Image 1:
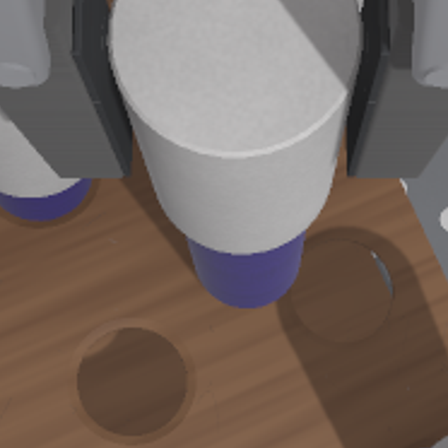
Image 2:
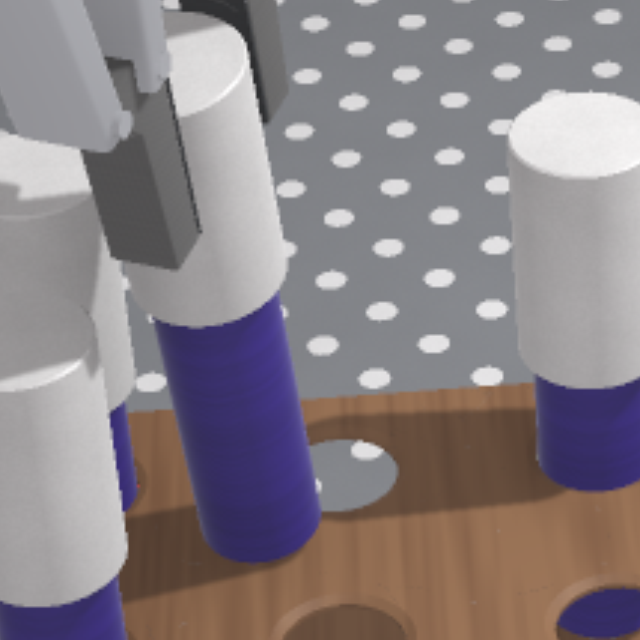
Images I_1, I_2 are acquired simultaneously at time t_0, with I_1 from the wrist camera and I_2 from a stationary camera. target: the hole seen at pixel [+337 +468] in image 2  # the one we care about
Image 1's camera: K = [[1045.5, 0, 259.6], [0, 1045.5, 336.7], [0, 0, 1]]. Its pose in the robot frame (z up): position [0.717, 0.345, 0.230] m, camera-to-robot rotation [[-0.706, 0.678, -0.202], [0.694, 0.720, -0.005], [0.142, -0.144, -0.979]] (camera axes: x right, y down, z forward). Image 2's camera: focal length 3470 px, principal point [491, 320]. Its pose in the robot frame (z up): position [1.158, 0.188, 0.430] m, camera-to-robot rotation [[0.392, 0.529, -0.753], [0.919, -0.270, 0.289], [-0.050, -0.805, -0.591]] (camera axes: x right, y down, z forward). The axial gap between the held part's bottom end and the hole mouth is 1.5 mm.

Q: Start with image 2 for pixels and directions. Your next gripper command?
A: Swing the held part's rear end 4° to the right and 7° further from the camera, pivoting on its tip. Shift the held part 15.6 mm to the right and 16.5 mm further from the camera. Then guide it straight in.
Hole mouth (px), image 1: [343, 289]
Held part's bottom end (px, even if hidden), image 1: [247, 258]
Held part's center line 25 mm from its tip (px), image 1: [245, 230]
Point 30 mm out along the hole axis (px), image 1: [377, 260]
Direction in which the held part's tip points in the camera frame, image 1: [0.00, 0.14, 0.99]
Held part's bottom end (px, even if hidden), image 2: [262, 524]
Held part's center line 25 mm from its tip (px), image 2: [243, 433]
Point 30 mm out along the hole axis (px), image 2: [325, 345]
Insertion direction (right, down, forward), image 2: [0.05, 0.80, 0.59]
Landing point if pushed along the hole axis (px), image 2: [263, 530]
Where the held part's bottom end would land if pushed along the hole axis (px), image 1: [246, 259]
